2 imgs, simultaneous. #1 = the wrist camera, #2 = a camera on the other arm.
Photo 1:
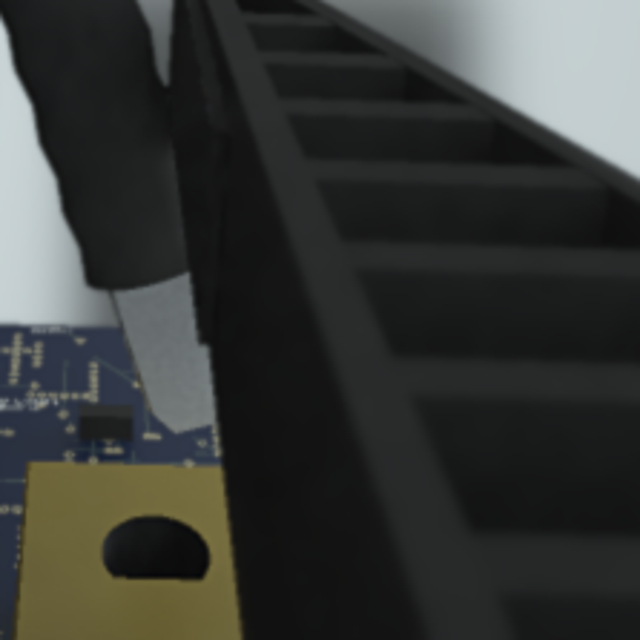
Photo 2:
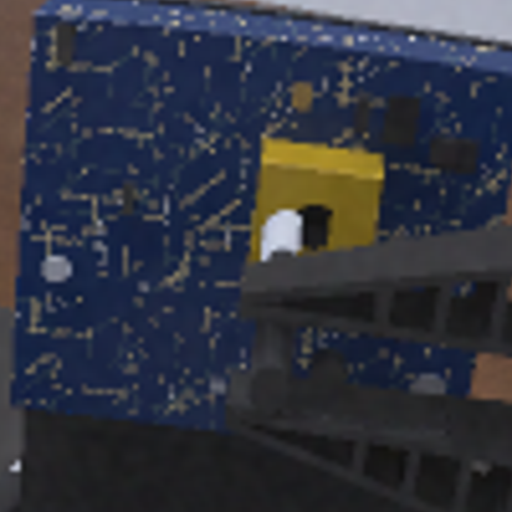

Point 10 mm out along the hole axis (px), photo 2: (314, 243)
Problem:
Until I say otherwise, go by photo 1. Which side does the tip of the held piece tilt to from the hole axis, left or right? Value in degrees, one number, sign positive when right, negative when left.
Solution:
18.6
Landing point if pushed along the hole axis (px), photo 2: (288, 206)
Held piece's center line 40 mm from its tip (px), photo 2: (270, 370)
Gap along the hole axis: 9.6 mm
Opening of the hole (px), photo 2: (314, 226)
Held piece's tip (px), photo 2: (287, 221)
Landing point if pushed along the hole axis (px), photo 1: (192, 509)
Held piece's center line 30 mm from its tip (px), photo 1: (99, 105)
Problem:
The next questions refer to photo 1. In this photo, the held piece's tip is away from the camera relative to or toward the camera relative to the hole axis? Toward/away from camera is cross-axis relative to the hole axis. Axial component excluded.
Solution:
Away
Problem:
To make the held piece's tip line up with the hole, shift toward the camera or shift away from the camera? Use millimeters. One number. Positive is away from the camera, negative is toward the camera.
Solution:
-5.7
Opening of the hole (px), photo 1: (156, 553)
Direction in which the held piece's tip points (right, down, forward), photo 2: [0.08, -0.74, 0.66]
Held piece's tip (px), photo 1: (198, 415)
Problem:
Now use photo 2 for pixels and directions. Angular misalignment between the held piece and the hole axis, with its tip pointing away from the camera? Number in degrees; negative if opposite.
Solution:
-18.5
